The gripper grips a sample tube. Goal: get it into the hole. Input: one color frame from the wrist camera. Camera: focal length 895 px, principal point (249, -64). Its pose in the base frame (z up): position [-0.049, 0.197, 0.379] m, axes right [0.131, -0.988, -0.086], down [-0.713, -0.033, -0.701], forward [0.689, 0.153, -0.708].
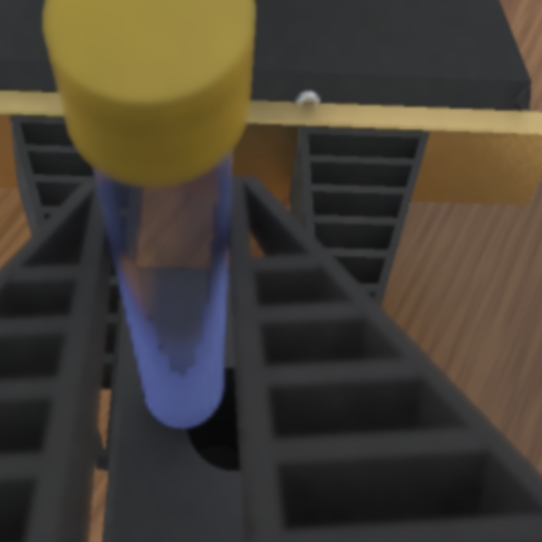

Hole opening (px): (233, 417)
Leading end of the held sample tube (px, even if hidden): (183, 385)
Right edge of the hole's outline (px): (280, 424)
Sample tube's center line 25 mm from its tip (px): (178, 326)
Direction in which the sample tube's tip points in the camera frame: [-0.03, 0.65, 0.76]
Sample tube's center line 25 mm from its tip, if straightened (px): (189, 312)
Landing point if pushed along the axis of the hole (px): (182, 392)
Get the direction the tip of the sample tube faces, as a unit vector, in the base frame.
[0.06, 0.13, -0.99]
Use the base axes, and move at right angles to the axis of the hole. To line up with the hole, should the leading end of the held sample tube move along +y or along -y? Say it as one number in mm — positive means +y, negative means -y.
-7
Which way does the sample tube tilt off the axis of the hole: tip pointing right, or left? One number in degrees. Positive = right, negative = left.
+2
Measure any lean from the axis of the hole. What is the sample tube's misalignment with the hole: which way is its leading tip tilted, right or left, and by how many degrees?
Right, 2 degrees
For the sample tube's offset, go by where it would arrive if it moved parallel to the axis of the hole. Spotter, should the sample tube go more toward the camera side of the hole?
Yes
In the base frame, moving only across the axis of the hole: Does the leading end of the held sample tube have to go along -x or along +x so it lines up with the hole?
-x
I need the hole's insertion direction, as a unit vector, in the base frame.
[-0.01, 0.16, -0.99]
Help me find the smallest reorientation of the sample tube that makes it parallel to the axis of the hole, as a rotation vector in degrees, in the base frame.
[2, 4, 1]
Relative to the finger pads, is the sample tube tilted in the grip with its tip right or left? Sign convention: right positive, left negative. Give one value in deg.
0
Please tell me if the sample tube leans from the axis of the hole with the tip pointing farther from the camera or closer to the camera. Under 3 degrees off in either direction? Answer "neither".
Farther
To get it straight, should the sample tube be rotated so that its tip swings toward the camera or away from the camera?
Toward the camera
